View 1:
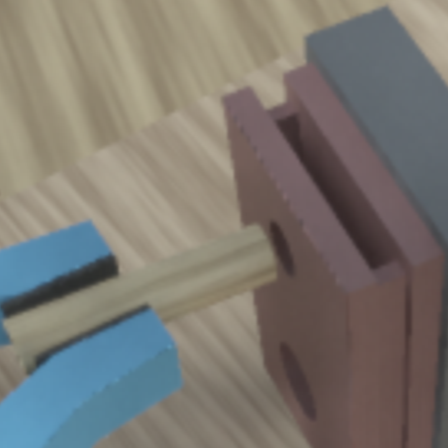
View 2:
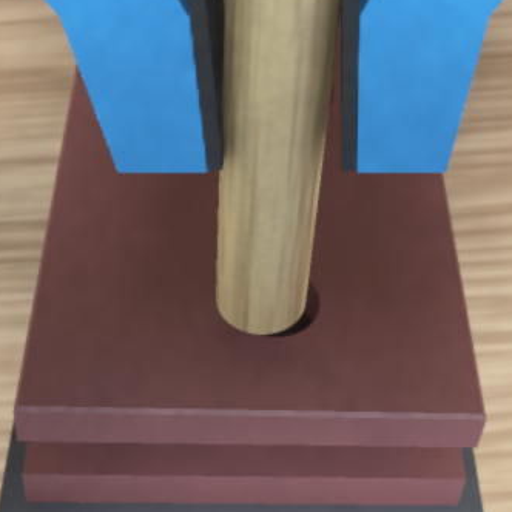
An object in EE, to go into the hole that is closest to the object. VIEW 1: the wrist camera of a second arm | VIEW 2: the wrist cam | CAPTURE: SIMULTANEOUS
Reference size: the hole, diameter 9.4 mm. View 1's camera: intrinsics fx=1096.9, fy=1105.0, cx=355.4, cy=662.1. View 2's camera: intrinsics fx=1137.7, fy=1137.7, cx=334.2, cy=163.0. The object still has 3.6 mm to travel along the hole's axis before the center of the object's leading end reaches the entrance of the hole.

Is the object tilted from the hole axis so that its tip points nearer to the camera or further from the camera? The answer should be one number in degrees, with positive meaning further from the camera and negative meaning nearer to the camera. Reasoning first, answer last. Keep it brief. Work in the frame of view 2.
If it were straight, the object would be seen about 40° from end-on
It's seen about 38° from end-on
Its back end leans 40 - 38 = 2° nearer to the camera, so its tip points further from the camera
Final answer: 2

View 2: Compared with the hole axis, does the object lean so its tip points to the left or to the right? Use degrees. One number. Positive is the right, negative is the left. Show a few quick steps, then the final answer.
Tip at [261, 297]
30 mm back along its center line: [278, 63]
If it were straight, that would be at [284, 55]
The difference has a component of 4.7 px to the left
At about 12.5 px/mm, that's 4.7 / 12.5 = 0.4 mm
Its back end leans asin(0.4 / 30) = 1° that way, so its tip points to the right
Final answer: 1

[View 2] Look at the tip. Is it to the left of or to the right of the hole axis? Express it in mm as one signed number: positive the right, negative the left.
-1.3

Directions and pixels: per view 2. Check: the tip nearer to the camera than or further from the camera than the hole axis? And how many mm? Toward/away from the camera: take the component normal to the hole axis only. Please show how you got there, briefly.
View 2: tip at [261, 297], hole at [274, 300]
View 1: tip at [265, 252], hole at [282, 249]
Let g be the gap along the axis, d the offset away from view 2's camera, and s the offset to the right in view 2
s ≈ -1.3 mm
In view 2 it looks 0.2 mm out along the axis: 0.65 g + 0.76 d + 0.01 s = 0.2
In view 1 it looks 2.8 mm out along the axis: 0.97 g + 0.19 d + 0.14 s = 2.8
Solving: g = 3.6 mm, d = -2.8 mm
Final answer: Nearer, 2.8 mm
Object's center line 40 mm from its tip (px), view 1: [27, 344]
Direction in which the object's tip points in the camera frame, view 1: [0.89, -0.42, 0.19]
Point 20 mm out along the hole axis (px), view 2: [289, 157]
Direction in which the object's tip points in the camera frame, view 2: [-0.09, 0.71, 0.70]
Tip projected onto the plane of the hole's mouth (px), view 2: [258, 321]
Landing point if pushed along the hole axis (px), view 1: [285, 243]
